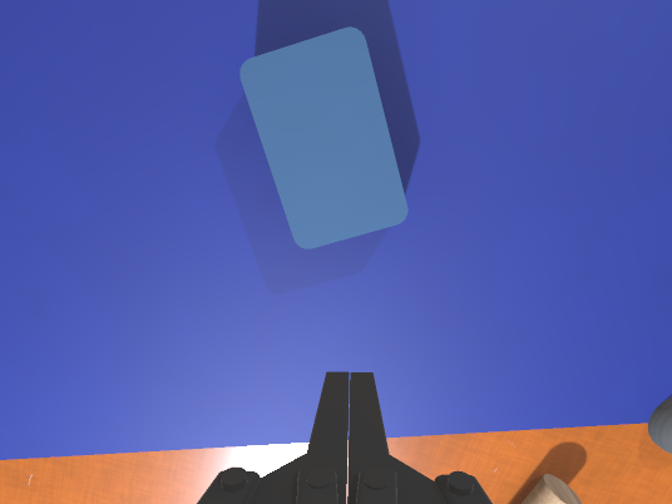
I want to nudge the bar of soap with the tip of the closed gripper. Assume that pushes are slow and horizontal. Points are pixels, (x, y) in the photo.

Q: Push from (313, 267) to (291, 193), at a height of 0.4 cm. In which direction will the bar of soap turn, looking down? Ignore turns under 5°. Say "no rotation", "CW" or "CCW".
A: CW
